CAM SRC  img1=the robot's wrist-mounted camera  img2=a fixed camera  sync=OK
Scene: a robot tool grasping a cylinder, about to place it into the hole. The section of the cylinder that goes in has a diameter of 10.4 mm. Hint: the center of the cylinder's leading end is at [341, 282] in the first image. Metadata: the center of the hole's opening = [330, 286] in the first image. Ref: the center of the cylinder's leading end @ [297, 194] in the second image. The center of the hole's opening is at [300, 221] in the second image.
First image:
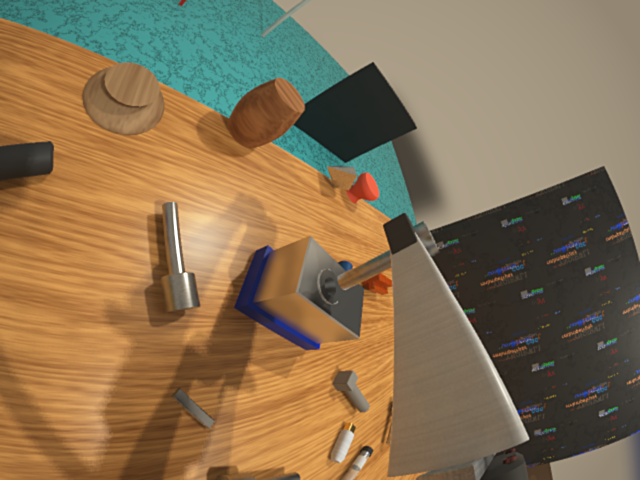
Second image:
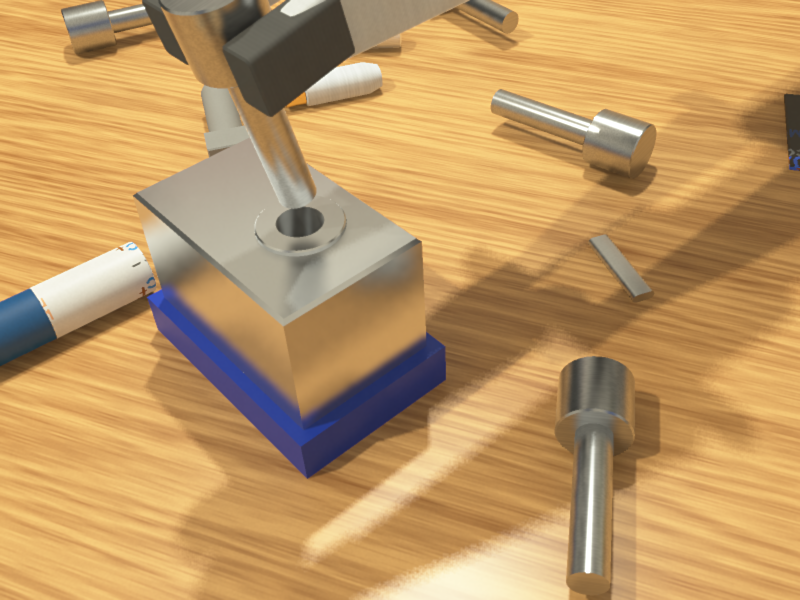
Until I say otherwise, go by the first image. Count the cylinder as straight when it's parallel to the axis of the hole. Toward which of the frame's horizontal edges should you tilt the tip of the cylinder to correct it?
Toward the top edge
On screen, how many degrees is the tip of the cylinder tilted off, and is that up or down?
10°, down
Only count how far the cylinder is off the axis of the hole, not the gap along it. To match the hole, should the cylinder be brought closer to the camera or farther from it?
Farther
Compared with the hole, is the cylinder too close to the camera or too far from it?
Too close
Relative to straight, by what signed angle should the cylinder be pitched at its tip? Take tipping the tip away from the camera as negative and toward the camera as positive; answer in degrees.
-8°
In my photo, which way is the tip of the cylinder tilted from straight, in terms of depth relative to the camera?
Toward the camera
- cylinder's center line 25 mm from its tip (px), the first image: [375, 266]
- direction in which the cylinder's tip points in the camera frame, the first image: [-0.80, 0.46, 0.38]
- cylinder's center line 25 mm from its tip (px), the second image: [267, 123]
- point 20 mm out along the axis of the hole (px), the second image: [290, 160]
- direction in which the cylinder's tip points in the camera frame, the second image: [0.21, 0.59, 0.78]
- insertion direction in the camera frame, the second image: [0.05, 0.72, 0.69]
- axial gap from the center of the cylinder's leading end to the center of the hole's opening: 9.7 mm
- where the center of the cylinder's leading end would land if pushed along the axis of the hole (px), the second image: [302, 222]
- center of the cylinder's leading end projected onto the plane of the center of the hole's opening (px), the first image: [329, 286]
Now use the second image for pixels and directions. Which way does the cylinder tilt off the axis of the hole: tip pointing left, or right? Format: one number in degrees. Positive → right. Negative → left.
11
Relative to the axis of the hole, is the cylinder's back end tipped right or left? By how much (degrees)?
11° left
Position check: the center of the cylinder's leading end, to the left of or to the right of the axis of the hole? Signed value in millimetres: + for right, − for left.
0.5
